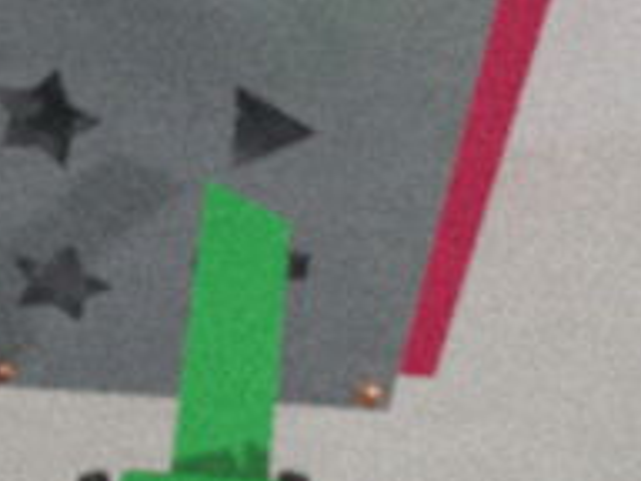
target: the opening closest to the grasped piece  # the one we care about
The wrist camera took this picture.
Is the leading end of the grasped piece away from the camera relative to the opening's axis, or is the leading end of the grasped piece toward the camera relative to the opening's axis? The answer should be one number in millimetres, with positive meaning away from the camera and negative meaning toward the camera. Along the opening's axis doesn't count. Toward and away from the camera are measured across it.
-3
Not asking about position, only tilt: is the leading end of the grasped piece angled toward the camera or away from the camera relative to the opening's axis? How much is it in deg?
4 degrees toward
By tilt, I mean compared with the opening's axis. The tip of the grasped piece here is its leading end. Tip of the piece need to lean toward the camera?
No
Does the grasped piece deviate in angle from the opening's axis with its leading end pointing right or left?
Right
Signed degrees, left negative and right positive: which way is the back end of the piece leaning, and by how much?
-2°
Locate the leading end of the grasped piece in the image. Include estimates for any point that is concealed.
(234, 215)
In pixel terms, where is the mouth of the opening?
(262, 130)
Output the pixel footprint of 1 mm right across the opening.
5.8
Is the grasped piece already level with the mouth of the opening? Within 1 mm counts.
No
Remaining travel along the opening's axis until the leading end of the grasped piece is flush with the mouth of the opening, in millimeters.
26 mm
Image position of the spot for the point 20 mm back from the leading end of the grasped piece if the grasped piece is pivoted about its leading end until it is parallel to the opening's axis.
(228, 304)
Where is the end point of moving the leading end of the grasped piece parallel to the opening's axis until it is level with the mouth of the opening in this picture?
(241, 114)
